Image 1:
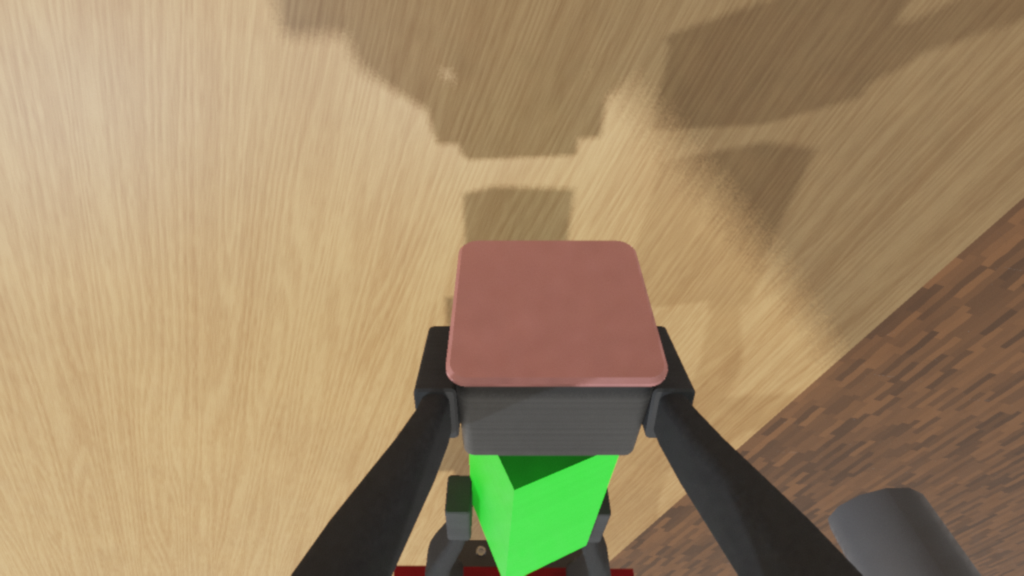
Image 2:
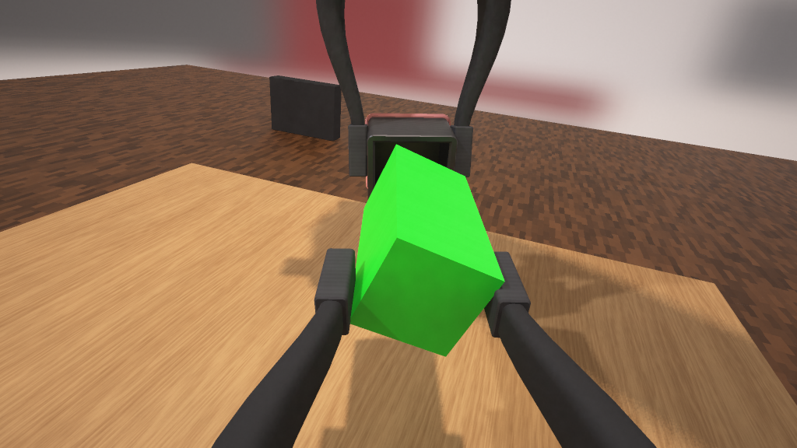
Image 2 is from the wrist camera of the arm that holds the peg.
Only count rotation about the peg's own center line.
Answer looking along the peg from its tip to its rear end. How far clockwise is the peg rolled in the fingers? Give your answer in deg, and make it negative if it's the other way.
-24
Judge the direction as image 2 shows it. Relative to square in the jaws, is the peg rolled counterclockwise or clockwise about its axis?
clockwise
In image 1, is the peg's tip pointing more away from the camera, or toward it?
toward
